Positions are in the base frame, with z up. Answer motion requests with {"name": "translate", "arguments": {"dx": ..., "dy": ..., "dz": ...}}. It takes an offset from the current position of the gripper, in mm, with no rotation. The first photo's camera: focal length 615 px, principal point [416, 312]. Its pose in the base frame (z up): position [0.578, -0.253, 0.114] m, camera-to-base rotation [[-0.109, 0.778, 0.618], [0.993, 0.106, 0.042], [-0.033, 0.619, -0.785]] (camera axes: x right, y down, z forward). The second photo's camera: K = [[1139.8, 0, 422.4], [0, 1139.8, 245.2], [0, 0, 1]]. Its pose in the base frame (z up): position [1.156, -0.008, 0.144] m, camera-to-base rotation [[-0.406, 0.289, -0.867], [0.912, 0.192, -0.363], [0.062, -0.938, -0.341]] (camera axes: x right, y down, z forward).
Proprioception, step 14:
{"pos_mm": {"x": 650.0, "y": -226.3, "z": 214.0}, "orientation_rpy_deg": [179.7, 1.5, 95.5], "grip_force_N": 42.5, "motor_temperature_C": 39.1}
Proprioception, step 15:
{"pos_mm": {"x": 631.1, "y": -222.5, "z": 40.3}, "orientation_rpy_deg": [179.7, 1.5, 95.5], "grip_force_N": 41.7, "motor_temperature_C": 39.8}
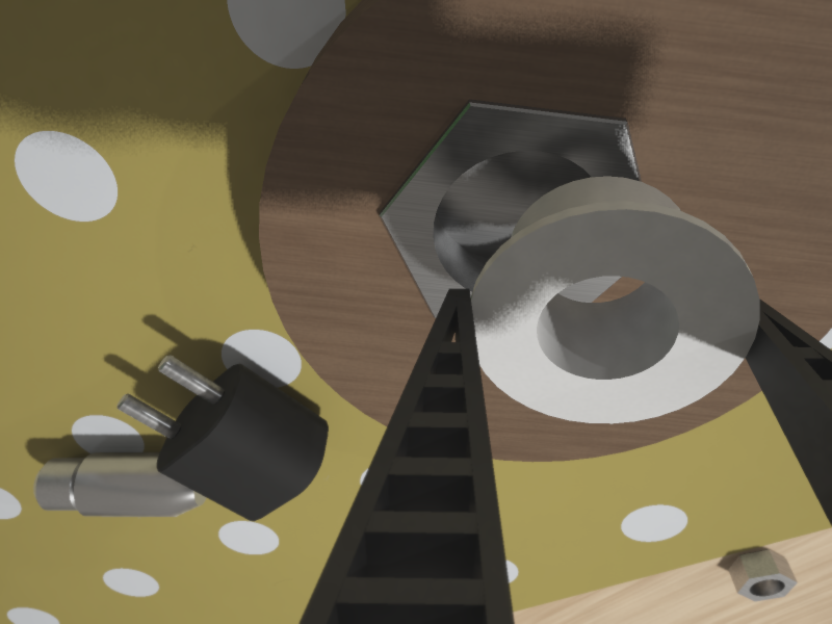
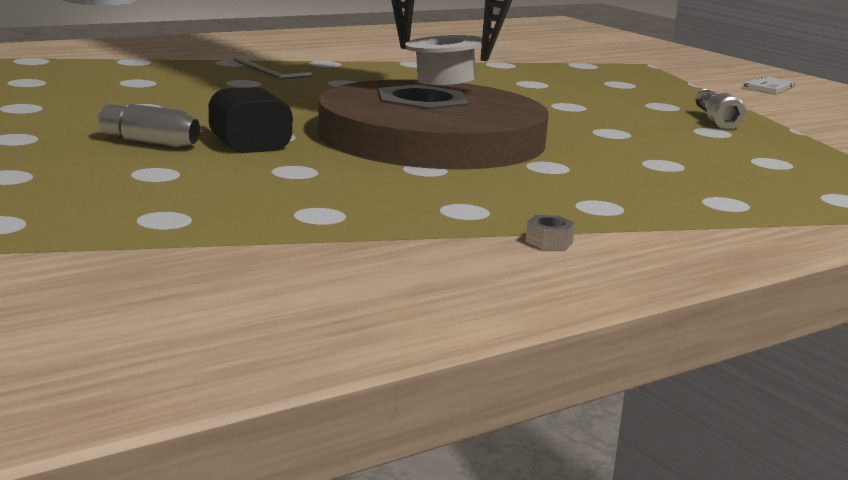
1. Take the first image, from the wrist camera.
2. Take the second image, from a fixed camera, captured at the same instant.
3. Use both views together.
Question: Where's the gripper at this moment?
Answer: {"x": 631.1, "y": -222.5, "z": 40.3}
